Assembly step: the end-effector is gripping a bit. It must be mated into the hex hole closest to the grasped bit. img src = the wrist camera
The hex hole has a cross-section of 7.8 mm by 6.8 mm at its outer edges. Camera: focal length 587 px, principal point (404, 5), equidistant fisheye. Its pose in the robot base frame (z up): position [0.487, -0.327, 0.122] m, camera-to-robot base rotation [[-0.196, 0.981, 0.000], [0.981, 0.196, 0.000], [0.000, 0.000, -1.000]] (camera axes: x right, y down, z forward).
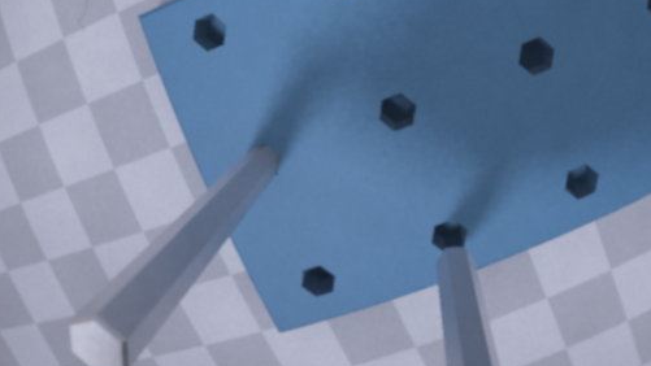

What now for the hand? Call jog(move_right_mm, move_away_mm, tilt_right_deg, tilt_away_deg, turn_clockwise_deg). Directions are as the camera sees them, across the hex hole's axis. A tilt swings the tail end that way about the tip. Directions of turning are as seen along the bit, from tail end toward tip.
jog(-0.1, -1.0, 1, -2, -22)

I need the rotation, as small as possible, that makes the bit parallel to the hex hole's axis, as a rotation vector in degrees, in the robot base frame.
[0, -2, 0]

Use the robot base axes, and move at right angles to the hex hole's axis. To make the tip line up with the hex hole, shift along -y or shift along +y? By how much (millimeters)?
0 mm

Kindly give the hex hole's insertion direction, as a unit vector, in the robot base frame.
[0.00, 0.00, -1.00]

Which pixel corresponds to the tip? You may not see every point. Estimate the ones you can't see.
(455, 261)

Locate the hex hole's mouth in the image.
(449, 236)

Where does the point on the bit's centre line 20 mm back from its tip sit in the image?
(464, 316)

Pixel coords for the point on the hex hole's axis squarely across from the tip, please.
(453, 257)

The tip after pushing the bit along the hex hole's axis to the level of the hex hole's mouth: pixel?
(450, 240)
